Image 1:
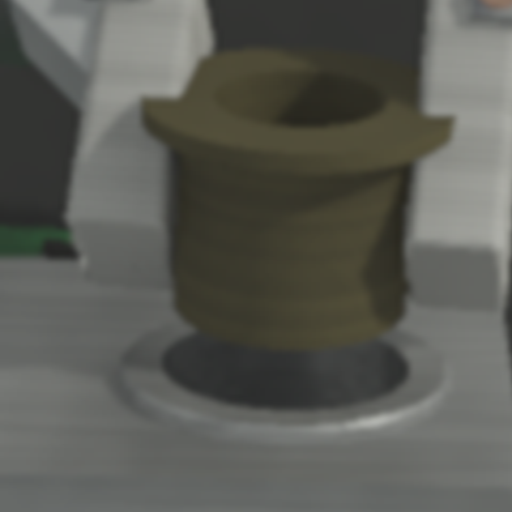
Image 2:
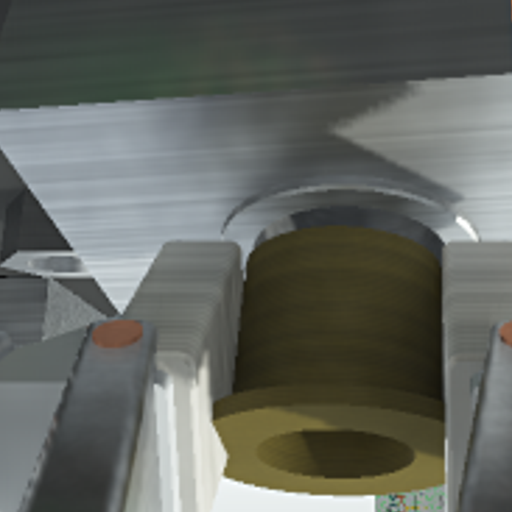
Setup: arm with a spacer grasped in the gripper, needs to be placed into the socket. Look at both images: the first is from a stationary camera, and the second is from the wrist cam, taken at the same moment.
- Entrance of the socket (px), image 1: (285, 364)
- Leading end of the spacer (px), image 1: (290, 302)
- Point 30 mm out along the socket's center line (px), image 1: (302, 62)
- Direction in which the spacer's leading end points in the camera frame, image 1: [-0.06, 0.99, 0.14]
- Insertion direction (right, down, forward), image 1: [-0.06, 0.99, 0.09]
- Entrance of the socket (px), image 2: (350, 257)
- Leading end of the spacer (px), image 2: (343, 272)
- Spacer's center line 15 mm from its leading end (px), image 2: (338, 399)
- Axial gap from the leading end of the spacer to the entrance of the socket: 4.5 mm
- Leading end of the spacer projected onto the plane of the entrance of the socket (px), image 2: (345, 238)
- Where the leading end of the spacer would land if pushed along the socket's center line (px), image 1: (288, 347)
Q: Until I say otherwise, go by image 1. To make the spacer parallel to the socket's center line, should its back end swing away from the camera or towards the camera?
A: Away
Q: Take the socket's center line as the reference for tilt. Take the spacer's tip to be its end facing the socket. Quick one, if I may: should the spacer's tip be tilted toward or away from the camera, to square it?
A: Toward
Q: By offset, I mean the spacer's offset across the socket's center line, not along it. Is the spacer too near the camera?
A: No
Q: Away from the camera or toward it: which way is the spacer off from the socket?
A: away
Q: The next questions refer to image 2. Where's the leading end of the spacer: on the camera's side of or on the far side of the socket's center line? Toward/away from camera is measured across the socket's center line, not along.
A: Camera's side
